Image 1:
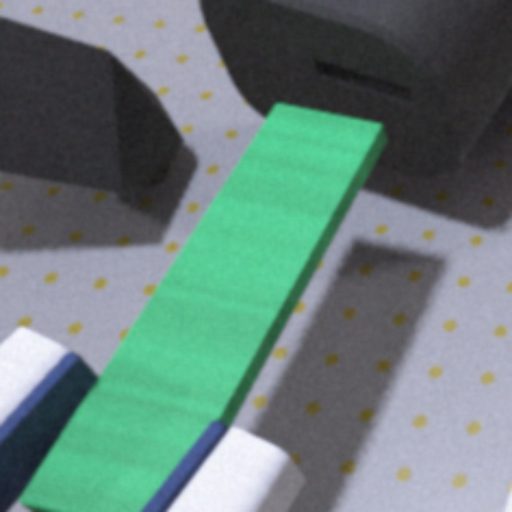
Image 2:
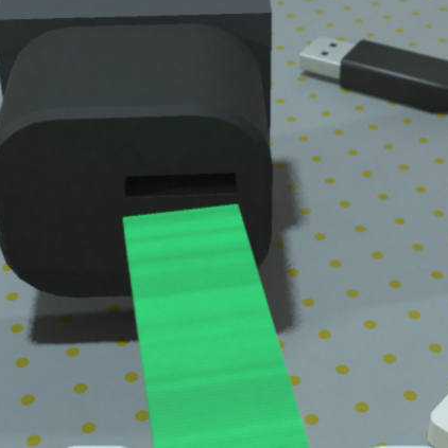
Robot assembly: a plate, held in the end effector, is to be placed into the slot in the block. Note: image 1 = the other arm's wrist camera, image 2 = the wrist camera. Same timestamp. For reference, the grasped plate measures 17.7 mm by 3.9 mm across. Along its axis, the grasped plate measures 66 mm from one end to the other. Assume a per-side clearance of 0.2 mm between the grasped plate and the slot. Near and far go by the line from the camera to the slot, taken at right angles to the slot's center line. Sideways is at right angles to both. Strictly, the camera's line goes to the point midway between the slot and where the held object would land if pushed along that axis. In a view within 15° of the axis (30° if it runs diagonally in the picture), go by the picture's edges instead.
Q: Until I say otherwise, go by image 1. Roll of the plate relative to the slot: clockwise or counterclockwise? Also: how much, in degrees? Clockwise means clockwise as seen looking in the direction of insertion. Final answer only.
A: 0 degrees

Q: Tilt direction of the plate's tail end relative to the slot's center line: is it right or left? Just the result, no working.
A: right

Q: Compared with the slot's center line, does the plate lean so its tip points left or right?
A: left

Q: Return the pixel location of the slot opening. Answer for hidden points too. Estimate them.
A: (363, 81)

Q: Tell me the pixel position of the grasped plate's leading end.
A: (332, 121)

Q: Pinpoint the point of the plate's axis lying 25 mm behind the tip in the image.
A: (255, 250)

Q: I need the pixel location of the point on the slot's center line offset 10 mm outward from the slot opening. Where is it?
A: (328, 125)

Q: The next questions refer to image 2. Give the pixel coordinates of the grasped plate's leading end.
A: (181, 220)

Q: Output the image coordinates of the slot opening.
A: (180, 185)

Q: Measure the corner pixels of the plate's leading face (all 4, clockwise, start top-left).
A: (122, 216), (237, 203), (237, 223), (124, 236)

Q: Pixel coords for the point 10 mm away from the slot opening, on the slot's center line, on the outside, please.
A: (180, 223)

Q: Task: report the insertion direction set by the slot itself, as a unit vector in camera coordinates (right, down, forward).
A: [-0.06, -0.57, 0.82]

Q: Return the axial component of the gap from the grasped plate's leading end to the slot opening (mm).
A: 9

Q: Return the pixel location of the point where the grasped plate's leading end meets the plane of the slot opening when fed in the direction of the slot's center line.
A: (181, 185)

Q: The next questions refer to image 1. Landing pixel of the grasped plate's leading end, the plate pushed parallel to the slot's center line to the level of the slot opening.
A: (363, 82)
